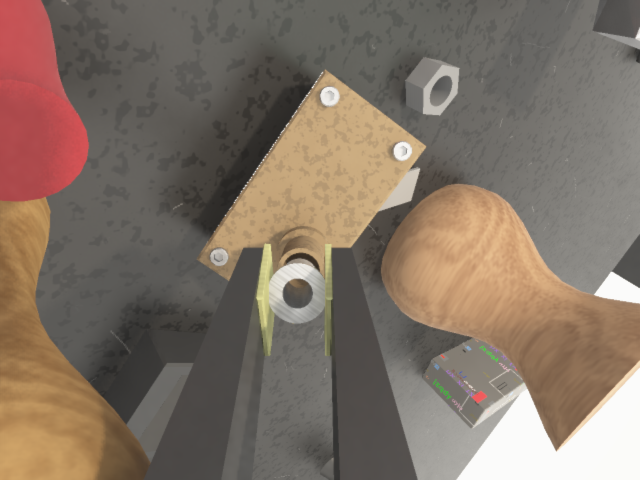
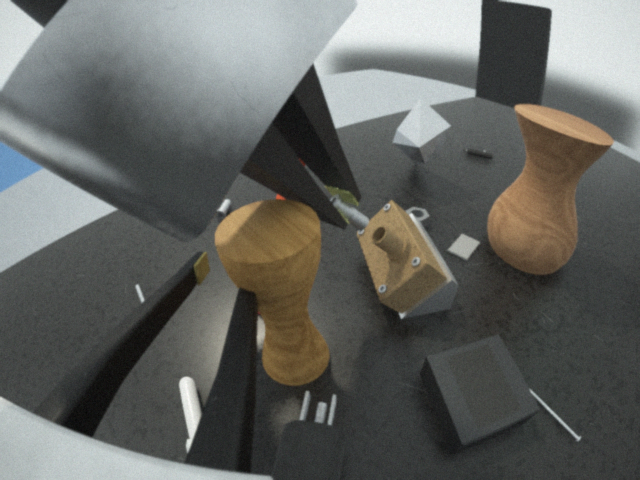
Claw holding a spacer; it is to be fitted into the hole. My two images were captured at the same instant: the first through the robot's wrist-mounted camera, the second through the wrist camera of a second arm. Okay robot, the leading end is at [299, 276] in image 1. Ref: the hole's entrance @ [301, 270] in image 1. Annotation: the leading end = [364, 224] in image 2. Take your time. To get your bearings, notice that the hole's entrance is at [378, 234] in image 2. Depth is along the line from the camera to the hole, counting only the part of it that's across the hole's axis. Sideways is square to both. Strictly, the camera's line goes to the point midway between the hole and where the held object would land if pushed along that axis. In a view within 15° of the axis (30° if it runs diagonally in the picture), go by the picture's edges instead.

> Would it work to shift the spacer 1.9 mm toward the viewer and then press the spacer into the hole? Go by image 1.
No. That move goes the wrong way. Swing the spacer's rear end 9° away from the viewer, pivoting on its leading end. Shift the spacer 1.9 mm away from the viewer. Then guide it straight in.
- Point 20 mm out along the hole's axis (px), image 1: [297, 296]
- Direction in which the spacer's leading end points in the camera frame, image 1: [-0.03, -0.06, 1.00]
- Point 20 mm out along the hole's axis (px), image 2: [355, 216]
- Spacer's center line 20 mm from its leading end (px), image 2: [336, 205]
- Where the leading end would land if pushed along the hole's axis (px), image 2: [376, 233]
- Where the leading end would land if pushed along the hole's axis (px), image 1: [301, 263]

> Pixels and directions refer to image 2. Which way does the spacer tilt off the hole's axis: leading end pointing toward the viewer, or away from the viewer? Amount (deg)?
Toward, 9°

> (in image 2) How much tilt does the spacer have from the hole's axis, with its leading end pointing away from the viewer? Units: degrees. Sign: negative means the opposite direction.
-9
